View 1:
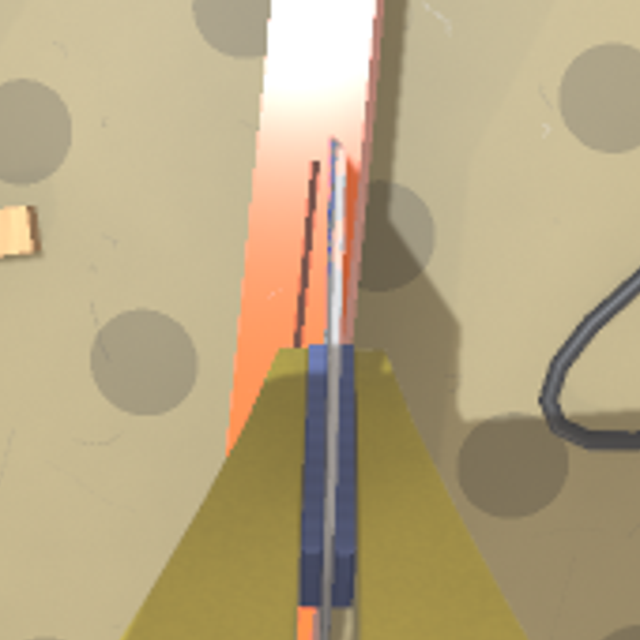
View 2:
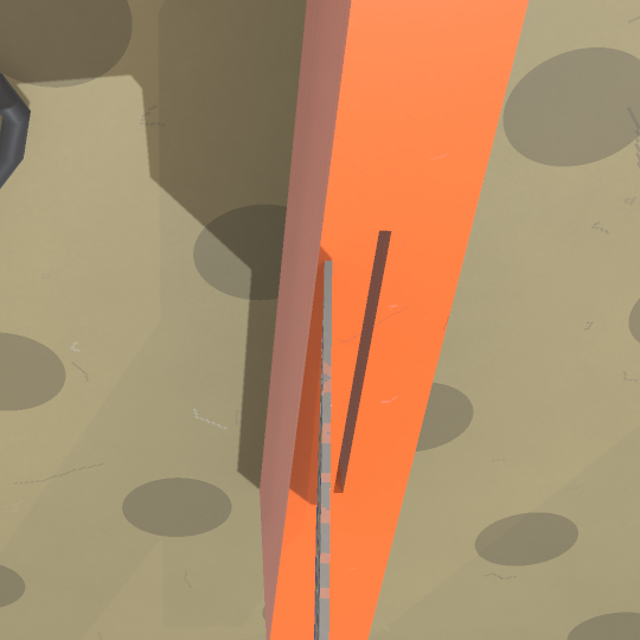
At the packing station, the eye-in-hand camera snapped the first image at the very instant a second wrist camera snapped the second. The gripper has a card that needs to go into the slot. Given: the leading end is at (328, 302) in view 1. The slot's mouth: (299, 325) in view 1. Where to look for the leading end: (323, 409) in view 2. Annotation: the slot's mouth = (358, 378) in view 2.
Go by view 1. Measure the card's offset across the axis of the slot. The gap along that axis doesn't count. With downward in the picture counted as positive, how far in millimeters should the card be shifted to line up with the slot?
+3.9 mm
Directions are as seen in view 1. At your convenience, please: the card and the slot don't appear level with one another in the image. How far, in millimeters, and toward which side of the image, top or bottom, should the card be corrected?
Toward the bottom, 3.9 mm
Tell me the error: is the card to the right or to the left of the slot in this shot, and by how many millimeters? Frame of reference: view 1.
To the right, 4.8 millimeters
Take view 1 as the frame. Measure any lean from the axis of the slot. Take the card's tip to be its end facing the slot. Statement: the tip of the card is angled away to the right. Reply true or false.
false
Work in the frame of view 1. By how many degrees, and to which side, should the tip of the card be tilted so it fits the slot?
4.6° to the right
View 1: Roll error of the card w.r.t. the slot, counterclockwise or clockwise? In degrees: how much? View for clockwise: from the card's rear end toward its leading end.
3.8° counterclockwise
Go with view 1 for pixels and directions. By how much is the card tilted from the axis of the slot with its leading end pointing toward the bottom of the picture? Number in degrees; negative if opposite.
-3.7
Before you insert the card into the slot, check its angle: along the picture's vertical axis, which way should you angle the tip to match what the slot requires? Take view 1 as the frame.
Down
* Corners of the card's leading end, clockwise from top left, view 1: (329, 145), (335, 146), (326, 453), (320, 453)
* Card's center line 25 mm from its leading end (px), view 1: (329, 328)
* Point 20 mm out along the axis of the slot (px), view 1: (286, 338)
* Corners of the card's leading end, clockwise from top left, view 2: (324, 268), (331, 268), (322, 523), (316, 522)
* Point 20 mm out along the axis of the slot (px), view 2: (373, 509)
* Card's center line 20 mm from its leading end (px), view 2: (321, 536)
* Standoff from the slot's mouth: 1.9 mm
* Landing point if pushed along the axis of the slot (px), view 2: (322, 398)
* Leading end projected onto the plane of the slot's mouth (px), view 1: (329, 301)
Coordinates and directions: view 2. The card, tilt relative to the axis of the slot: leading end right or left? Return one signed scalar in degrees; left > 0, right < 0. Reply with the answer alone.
-4.3
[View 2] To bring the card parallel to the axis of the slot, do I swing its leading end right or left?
Left
